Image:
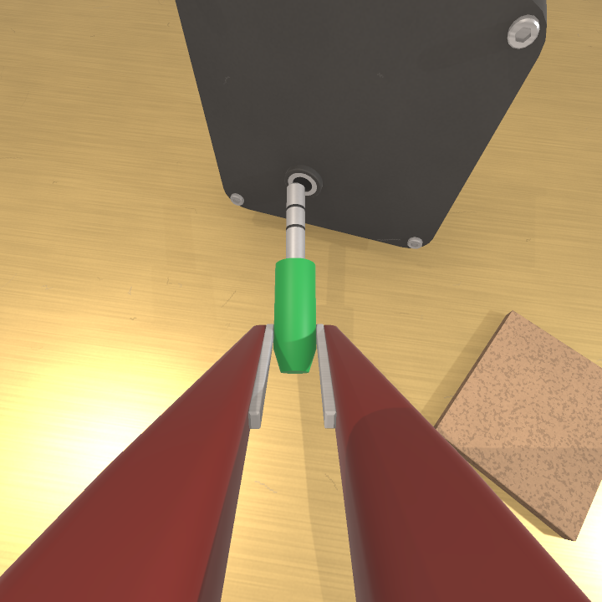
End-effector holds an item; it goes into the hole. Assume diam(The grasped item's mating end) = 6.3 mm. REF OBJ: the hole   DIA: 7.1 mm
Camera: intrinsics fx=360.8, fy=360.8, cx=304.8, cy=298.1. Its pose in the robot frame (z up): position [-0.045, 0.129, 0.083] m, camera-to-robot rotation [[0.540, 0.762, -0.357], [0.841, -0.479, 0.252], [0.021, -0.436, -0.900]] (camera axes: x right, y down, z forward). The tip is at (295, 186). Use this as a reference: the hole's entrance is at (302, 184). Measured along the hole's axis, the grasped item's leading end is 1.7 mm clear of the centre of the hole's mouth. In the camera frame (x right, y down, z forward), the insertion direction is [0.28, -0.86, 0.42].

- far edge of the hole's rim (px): (299, 190)
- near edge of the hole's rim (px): (305, 178)
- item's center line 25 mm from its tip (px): (295, 251)
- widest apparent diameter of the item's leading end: 13 px
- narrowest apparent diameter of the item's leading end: 7 px
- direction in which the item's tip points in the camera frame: [0.00, -0.95, 0.30]
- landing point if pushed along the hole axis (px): (297, 182)
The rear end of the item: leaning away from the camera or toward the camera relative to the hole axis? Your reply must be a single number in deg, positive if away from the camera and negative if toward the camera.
4
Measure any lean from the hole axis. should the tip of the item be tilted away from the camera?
yes
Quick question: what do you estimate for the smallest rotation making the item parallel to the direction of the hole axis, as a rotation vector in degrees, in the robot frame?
[-7, -6, -16]
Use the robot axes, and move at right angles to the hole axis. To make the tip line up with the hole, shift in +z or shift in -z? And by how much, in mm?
0 mm
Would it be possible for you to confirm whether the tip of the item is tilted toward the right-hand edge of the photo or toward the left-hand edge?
It is tilted toward the left-hand edge.
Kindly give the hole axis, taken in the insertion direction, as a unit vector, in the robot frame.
[-0.66, 0.75, 0.00]
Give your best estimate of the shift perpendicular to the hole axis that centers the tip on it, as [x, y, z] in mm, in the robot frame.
[1.4, 1.2, -0.3]
